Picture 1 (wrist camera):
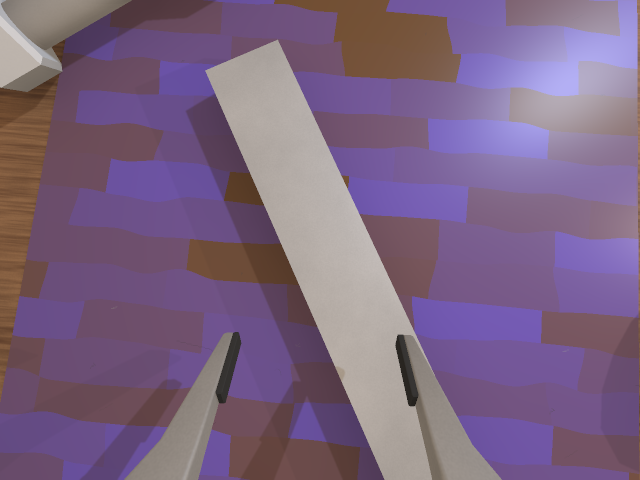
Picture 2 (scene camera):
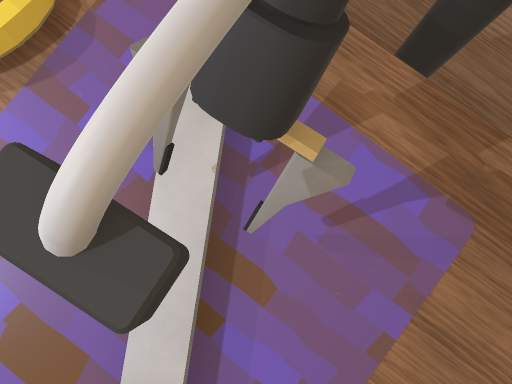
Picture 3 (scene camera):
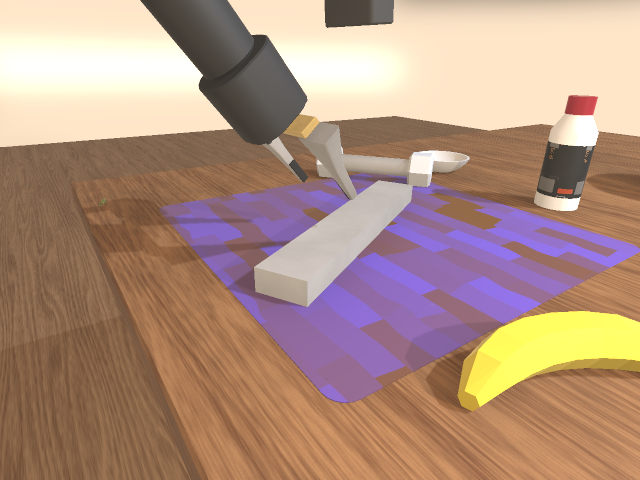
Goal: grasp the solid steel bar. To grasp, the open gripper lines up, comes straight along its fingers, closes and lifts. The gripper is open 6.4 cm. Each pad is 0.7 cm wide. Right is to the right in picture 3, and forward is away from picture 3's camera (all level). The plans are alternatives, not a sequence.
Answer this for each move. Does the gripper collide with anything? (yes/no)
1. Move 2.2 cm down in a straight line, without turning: no
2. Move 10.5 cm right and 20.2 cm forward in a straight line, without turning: no
